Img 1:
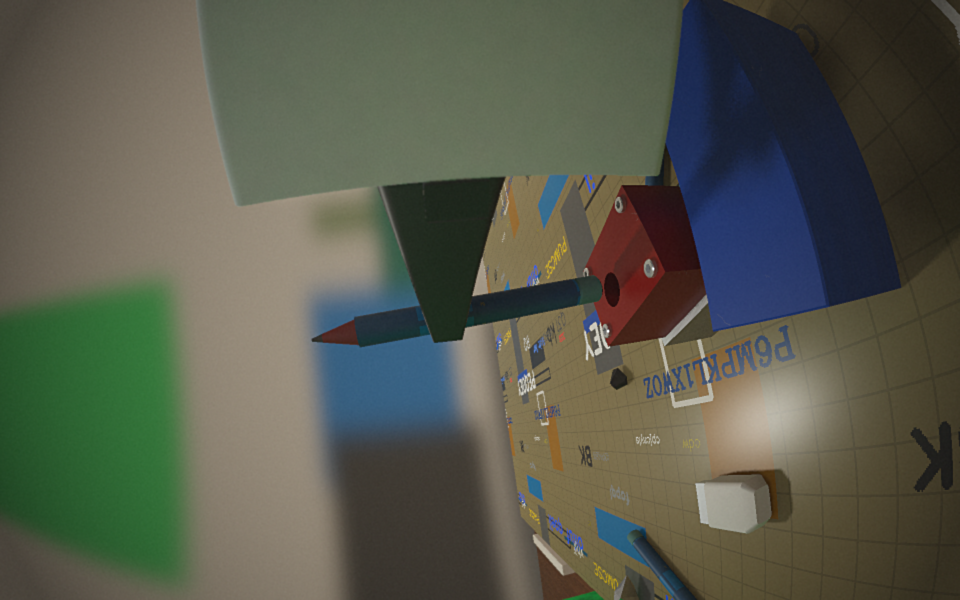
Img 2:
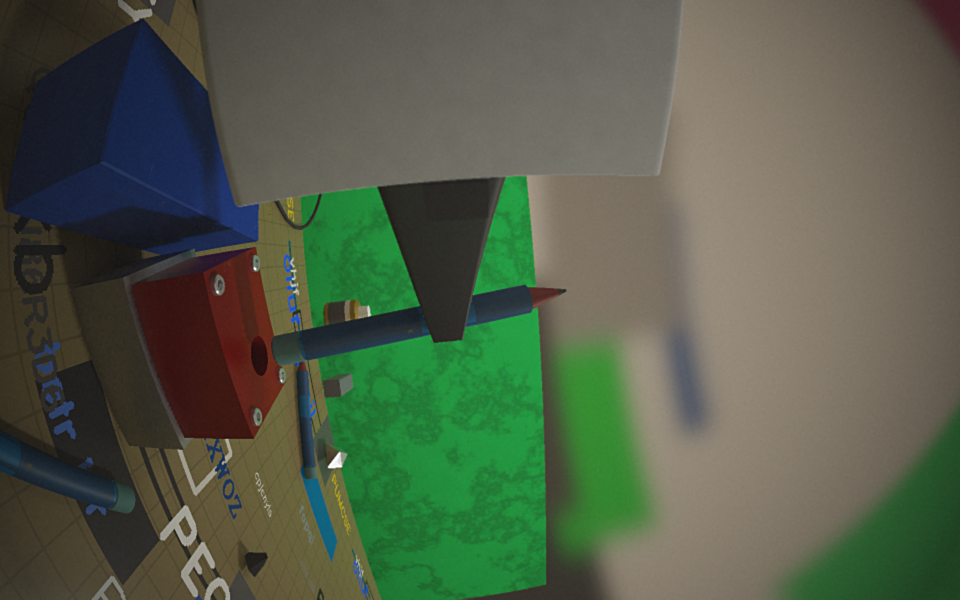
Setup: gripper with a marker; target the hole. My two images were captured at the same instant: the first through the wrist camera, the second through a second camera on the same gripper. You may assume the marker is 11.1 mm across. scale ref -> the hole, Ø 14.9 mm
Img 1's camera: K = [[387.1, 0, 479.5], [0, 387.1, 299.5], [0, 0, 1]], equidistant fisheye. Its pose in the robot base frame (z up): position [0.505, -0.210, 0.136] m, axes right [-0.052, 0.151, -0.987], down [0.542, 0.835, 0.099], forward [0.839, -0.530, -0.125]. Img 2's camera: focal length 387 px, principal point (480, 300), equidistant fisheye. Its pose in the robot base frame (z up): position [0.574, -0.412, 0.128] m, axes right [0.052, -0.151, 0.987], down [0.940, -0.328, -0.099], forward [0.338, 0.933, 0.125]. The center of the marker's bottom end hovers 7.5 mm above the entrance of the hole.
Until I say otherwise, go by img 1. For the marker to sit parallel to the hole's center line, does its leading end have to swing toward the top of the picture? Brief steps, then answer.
Leading end at (596, 288)
50 mm back along its center line: (481, 309)
If it were straight, that would be at (477, 300)
The difference has a component of 9.8 px toward the bottom of the picture
At about 2.64 px/mm, that's 9.8 / 2.64 = 3.7 mm
Its rear end leans asin(3.7 / 50) = 4° that way, so its leading end points toward the top of the picture
=> no

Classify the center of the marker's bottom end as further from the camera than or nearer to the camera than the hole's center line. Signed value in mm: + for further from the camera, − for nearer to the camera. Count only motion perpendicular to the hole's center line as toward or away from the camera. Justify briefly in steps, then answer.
Img 1: leading end at (596, 288), hole at (611, 289)
Img 2: leading end at (275, 351), hole at (259, 355)
Let g be the gap along the axis, d the offset away from img 1's camera, and s the offset downward in img 1
s ≈ -1.3 mm
In img 1 it looks 6.2 mm out along the axis: 0.89 g + 0.45 d = 6.2
In img 2 it looks -1.2 mm across the axis (down is positive): 0.99 d + 0.12 s = -1.2
Solving: g = 7.5 mm, d = -1.1 mm
=> -1.1

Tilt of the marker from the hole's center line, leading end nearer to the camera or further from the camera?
further

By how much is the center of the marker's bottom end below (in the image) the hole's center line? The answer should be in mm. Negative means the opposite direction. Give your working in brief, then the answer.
Leading end at (596, 288), hole at (611, 289)
Gap along the axis ≈ 7.5 mm
Pushed straight in, it lands at (612, 286)
Its miss has a component of 3.1 px toward the top of the picture
Scale that way ≈ 2.37 px/mm
Offset = 3.1 / 2.37 = 1.3 mm
=> -1.3
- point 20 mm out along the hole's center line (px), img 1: (568, 294)
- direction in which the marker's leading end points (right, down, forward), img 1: [0.96, -0.17, 0.24]
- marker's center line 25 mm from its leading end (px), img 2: (339, 338)
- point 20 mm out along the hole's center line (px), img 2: (308, 352)
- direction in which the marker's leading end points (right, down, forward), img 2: [-0.96, 0.20, -0.22]
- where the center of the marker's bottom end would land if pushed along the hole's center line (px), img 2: (258, 352)

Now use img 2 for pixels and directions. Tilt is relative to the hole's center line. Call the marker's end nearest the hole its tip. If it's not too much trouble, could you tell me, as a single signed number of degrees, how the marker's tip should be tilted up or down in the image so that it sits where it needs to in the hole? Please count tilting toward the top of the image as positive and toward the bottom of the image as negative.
+6°

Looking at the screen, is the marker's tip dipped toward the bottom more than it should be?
Yes

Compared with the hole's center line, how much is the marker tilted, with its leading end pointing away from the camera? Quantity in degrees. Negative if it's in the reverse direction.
-5

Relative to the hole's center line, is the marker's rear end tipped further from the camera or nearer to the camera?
further
